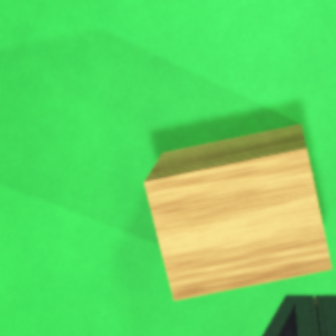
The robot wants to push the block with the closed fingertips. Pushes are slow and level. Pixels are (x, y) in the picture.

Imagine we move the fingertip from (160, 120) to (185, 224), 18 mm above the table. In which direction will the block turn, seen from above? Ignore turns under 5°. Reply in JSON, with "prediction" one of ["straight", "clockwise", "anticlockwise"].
{"prediction": "anticlockwise"}
